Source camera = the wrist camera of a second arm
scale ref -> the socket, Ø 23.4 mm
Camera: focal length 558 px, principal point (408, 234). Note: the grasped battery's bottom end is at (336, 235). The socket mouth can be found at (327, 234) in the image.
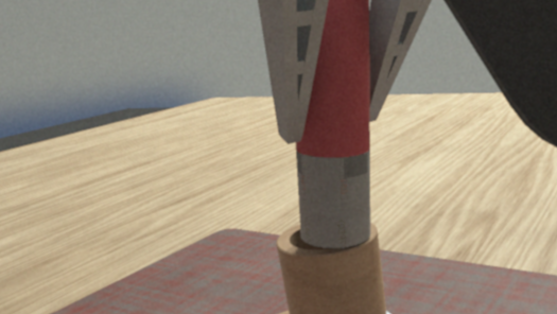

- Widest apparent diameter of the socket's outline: 76 px
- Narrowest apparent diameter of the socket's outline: 27 px
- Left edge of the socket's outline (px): (289, 239)
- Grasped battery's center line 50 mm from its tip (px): (330, 63)
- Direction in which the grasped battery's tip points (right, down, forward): [-0.02, 0.93, 0.38]
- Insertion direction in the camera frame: [0.08, 0.92, 0.38]
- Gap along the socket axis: 1 mm
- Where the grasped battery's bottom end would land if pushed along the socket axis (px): (336, 238)
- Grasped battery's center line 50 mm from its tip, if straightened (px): (311, 64)
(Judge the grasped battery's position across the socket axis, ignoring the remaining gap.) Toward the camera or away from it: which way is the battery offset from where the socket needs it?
Toward
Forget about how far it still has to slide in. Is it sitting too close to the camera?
Yes
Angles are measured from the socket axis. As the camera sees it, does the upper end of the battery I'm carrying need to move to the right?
No
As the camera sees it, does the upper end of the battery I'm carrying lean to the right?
Yes
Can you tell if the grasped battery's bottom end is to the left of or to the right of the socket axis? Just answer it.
Right
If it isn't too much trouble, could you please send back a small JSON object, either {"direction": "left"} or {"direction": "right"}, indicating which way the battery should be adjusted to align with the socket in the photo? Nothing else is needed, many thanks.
{"direction": "left"}
